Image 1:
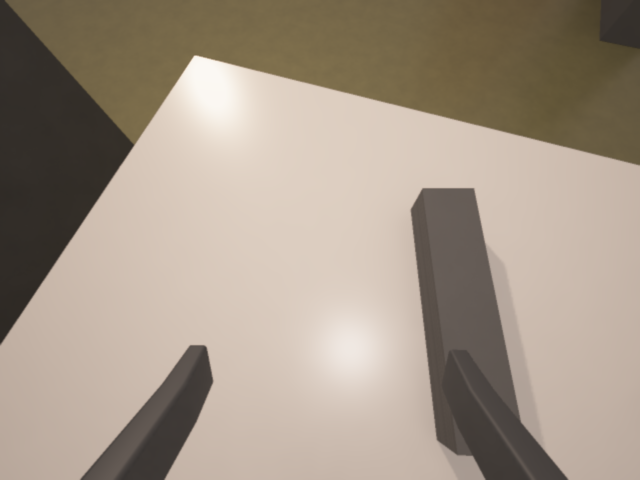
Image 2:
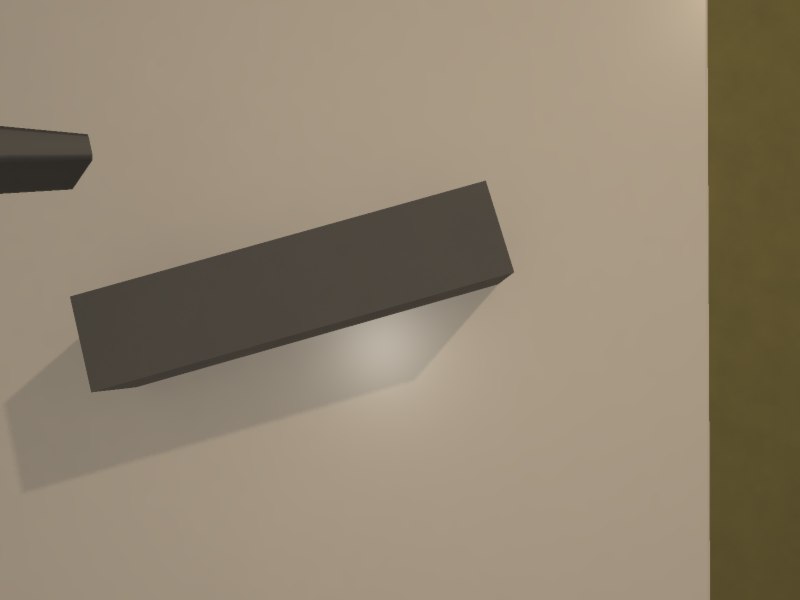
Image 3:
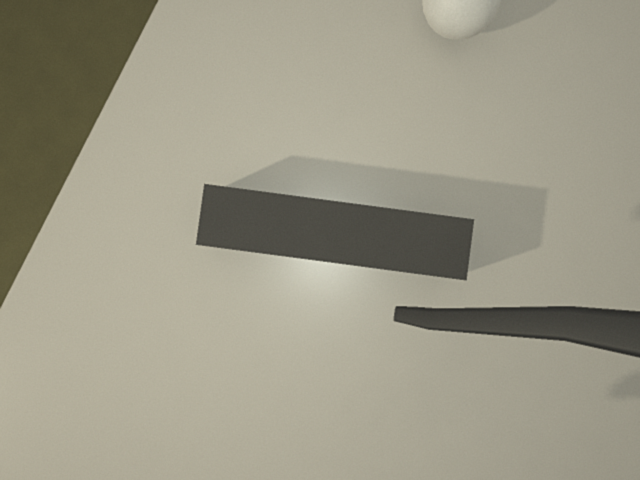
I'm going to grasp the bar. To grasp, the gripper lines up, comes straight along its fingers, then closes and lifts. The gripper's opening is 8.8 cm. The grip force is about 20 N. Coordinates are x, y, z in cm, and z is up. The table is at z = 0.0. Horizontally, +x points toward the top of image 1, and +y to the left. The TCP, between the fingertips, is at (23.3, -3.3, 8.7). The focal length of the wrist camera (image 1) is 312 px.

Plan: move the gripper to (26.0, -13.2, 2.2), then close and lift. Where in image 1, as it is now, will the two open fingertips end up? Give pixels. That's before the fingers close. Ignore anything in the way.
(416, 314) and (566, 317)

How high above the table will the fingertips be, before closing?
2.2 cm

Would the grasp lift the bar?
Yes
